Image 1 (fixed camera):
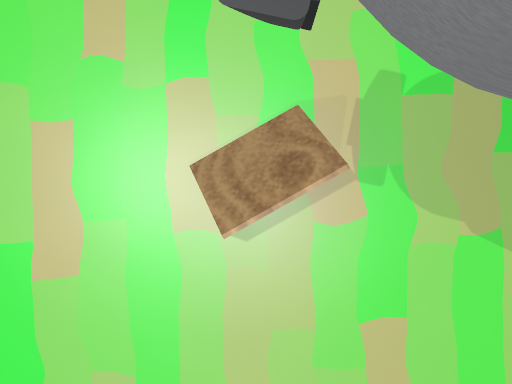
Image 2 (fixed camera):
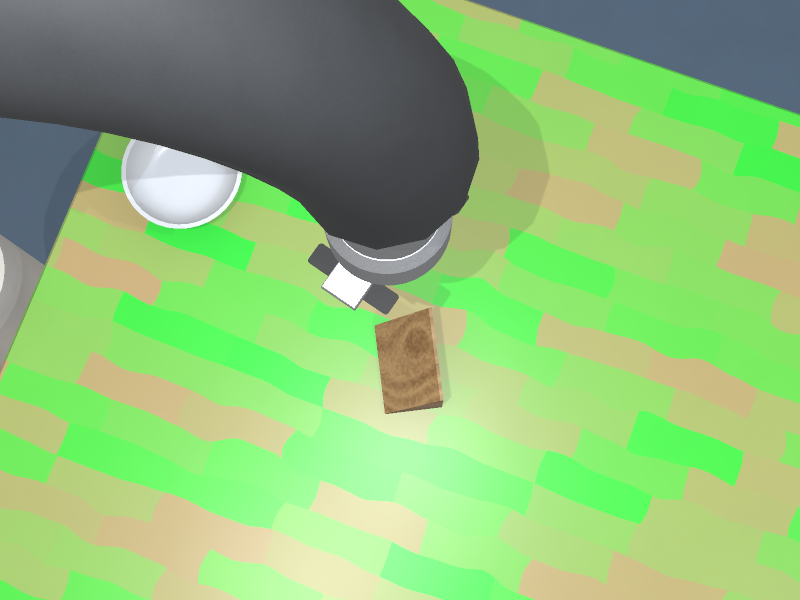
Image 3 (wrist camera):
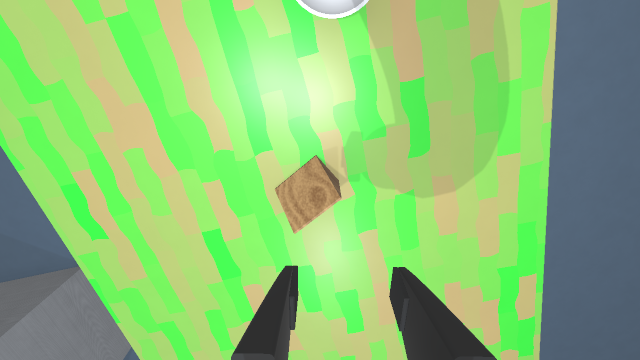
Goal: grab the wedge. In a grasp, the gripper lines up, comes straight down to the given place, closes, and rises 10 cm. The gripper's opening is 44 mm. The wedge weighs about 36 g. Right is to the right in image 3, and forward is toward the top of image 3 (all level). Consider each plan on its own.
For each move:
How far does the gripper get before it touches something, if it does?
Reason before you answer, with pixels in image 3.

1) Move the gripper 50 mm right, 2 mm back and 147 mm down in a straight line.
Path of the gripper's tip: (344, 281) to (385, 175)
Height above the table: 187 mm to 40 mm
Nothing is in the way.
Answer: All the way

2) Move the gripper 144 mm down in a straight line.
Path of the gripper's tip: (344, 281) to (332, 174)
Height above the table: 187 mm to 43 mm
Nothing is in the way.
Answer: All the way

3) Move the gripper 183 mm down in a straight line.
Path of the gripper's tip: (344, 281) to (331, 161)
Height above the table: 187 mm to 4 mm
After 176 mm, a finger hits the wedge at (309, 171).
Answer: About 176 mm

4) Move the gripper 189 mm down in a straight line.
Path of the gripper's tip: (344, 281) to (331, 159)
Height above the table: 187 mm to -2 mm
After 175 mm, a finger hits the wedge at (309, 171).
Answer: About 175 mm

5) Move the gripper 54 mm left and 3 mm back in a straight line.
Path of the gripper's tip: (344, 281) to (232, 285)
Height above the table: 187 mm to 187 mm
Nothing is in the way.
Answer: All the way
